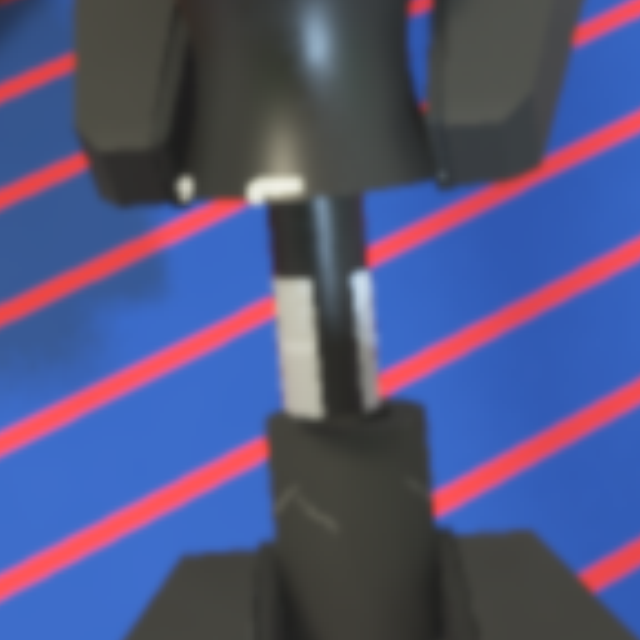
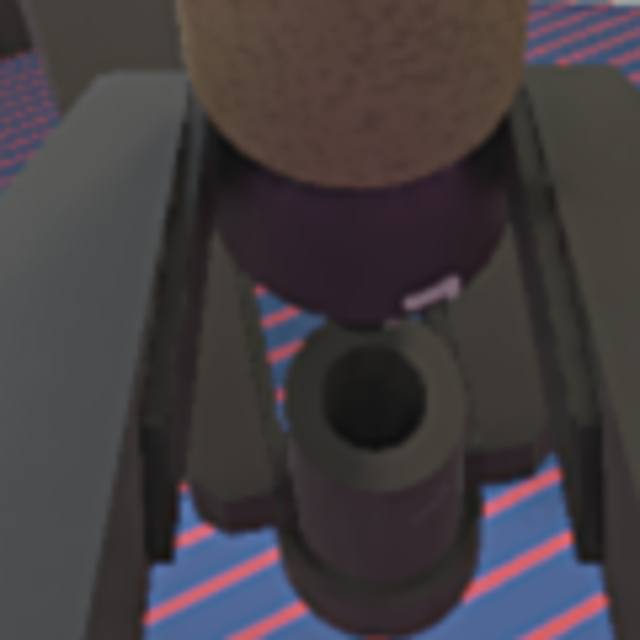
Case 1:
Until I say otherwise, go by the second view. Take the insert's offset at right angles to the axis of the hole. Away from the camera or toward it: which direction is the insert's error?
Away from the camera.
